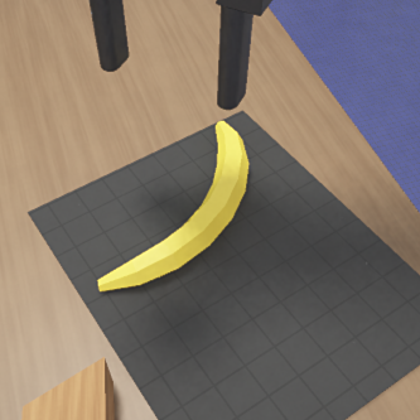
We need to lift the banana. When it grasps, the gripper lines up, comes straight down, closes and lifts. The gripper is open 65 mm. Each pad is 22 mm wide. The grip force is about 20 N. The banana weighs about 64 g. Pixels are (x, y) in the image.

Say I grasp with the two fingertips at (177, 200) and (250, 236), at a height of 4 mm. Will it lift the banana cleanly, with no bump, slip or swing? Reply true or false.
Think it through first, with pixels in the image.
Way in: clear.
The fingers overlap it by 18 mm from their tips.
Width at the pads: 26 mm
Once gripped, the pads press on it about 5° from head-on.
Weight: about 64 g
Center of mass: (203, 207), 10 mm horizontally from the middle of where it's gripped
The pads can hold that.
Answer: true
